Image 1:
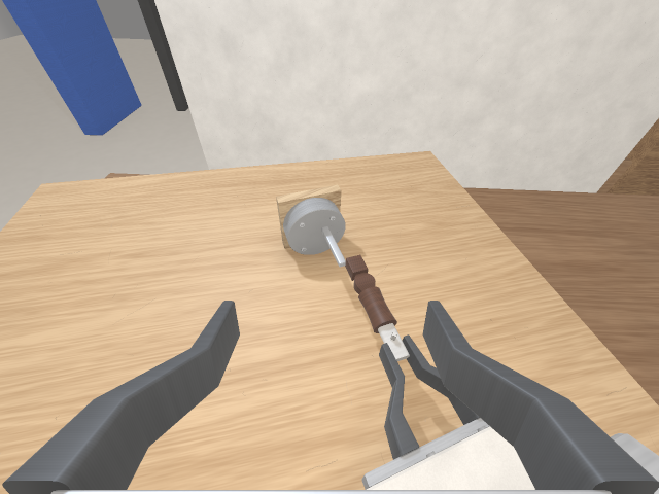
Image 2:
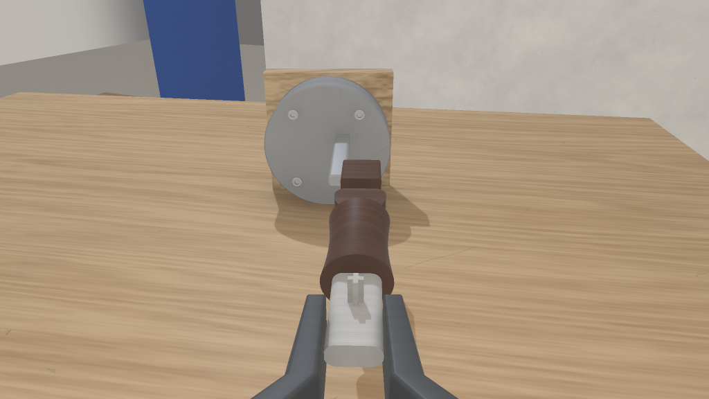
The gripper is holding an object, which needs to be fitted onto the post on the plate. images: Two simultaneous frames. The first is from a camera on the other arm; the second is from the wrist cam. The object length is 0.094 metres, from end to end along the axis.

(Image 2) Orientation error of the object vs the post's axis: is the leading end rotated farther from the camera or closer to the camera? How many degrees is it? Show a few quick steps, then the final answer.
If it were straight, the object would be seen about 23° from end-on
It's seen about 25° from end-on
Its back end leans 25 - 23 = 2° farther from the camera, so its leading end points closer to the camera
Answer: Closer, 2°

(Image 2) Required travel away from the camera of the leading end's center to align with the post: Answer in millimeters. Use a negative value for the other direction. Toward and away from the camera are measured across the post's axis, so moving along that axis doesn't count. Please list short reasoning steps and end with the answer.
Image 2: leading end at [361, 173], post at [337, 181]
Image 1: leading end at [352, 260], post at [342, 264]
Let g be the gap along the axis, d the offset away from image 2's camera, and s the offset to the right in image 2
s ≈ 9.1 mm
In image 2 it looks -3.8 mm out along the axis: 0.41 g + 0.91 d - 0.05 s = -3.8
In image 1 it looks 0.3 mm out along the axis: 0.81 g + 0.54 d + 0.22 s = 0.3
Solving: g = 0.5 mm, d = -3.9 mm
Answer: 3.9

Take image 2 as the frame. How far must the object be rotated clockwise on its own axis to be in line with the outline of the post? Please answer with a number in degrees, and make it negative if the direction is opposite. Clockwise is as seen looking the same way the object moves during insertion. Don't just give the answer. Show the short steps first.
Across its leading end, its midline runs from [343, 173] to [380, 174]
Matched to the post, that would run from [343, 173] to [380, 174]
So it's rolled about 0°
Answer: 0
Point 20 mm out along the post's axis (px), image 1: [351, 281]
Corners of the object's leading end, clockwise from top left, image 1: [345, 257], [360, 254], [359, 262], [344, 266]
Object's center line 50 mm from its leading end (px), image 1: [375, 306]
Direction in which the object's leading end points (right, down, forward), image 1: [-0.32, -0.71, 0.63]
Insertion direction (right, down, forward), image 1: [-0.34, -0.68, 0.65]
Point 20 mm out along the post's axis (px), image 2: [335, 204]
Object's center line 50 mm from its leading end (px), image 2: [358, 244]
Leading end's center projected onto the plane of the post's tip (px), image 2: [361, 173]
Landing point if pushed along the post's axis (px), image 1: [352, 260]
